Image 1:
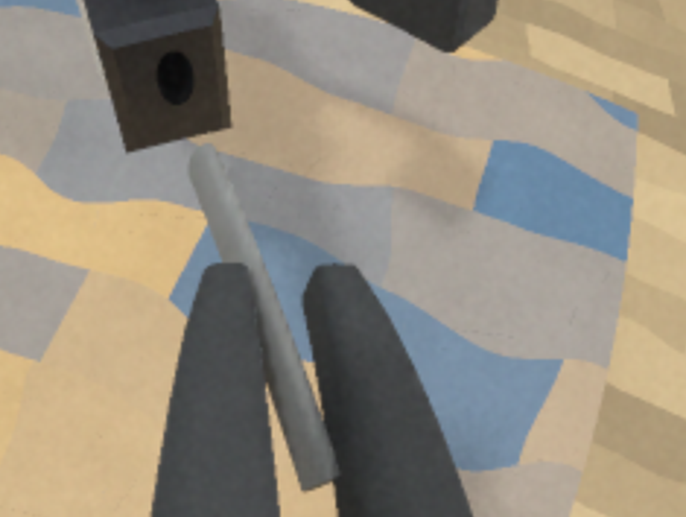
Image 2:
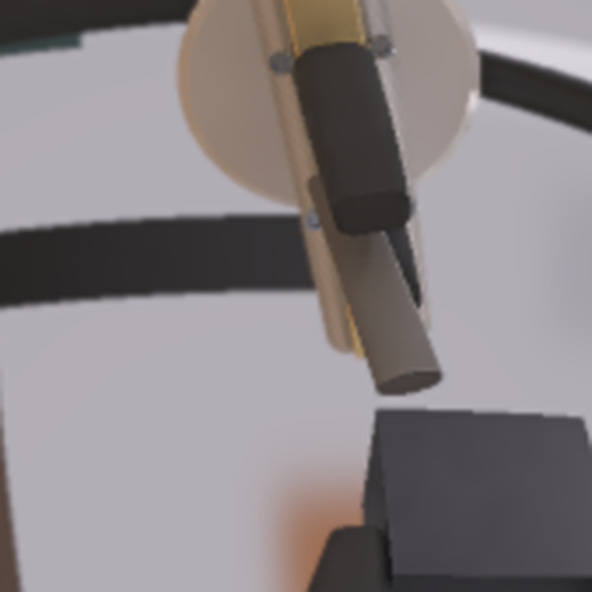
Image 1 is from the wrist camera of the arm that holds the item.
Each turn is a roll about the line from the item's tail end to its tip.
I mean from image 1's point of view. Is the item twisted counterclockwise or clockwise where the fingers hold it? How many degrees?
1° clockwise

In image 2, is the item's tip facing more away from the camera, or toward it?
Toward
